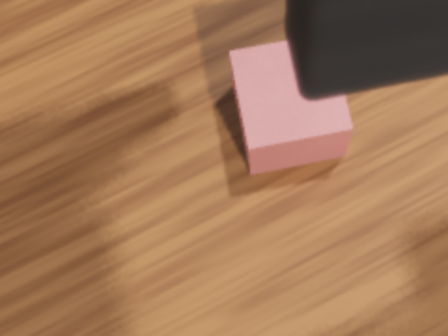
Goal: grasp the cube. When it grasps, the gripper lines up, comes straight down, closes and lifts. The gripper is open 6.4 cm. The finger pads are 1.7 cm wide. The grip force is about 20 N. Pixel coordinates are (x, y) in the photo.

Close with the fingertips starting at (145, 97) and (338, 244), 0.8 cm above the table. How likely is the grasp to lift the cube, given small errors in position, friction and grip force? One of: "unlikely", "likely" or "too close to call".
unlikely
